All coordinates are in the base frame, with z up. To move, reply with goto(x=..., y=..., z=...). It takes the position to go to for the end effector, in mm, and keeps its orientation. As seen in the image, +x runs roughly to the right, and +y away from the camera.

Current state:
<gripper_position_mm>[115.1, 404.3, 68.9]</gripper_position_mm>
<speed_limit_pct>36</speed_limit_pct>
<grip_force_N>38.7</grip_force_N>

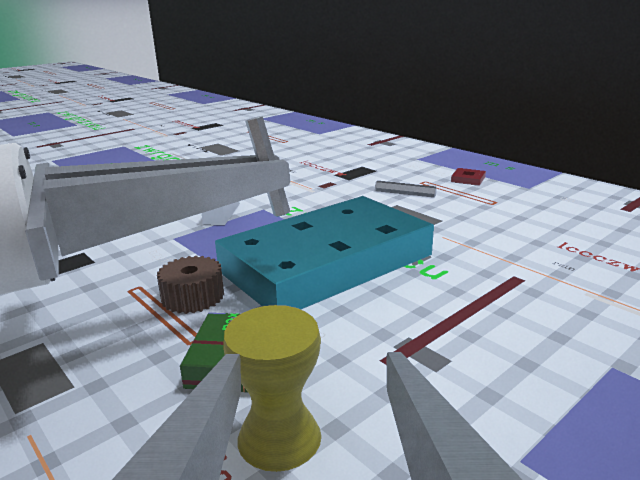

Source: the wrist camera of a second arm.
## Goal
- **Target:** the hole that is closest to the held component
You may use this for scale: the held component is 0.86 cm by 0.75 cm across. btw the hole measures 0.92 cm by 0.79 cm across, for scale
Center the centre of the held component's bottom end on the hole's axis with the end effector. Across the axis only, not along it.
goto(x=115.9, y=404.8, z=68.9)

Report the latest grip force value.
38.7 N

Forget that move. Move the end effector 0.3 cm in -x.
goto(x=112.1, y=404.3, z=68.9)
